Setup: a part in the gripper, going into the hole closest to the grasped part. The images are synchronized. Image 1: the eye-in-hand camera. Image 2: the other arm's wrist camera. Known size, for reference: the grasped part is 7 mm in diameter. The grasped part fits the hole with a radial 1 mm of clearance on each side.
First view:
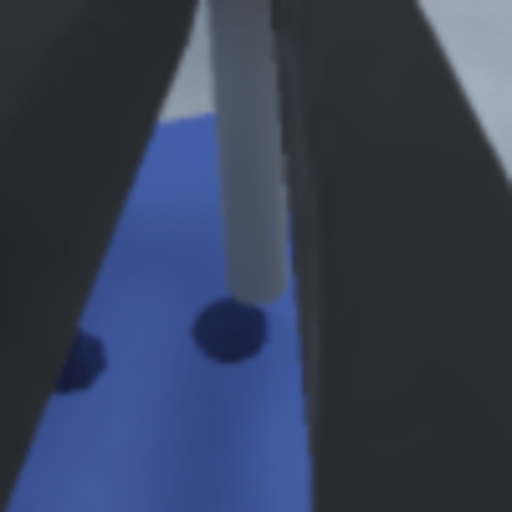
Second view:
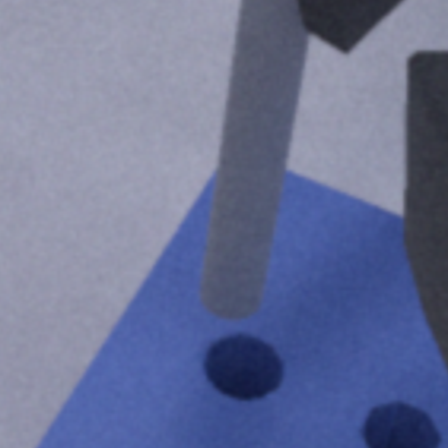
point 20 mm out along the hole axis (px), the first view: [222, 214]
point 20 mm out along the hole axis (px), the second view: [263, 254]
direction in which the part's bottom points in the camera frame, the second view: [-0.06, 0.69, 0.72]
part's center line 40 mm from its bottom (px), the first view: [243, 17]
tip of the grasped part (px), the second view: [231, 294]
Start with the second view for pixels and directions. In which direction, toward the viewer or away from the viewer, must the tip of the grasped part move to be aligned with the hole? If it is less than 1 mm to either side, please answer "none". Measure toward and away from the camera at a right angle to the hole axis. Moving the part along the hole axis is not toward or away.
toward
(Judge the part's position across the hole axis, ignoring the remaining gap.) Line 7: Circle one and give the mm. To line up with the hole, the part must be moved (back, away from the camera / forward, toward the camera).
Forward, toward the camera, 2.2 mm
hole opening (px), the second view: [243, 365]
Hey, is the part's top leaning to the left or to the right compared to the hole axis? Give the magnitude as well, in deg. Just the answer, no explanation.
0 deg
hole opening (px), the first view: [231, 328]
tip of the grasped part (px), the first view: [257, 279]
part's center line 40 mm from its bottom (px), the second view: [272, 37]
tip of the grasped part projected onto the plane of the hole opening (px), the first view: [260, 332]
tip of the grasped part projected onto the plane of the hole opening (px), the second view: [222, 346]
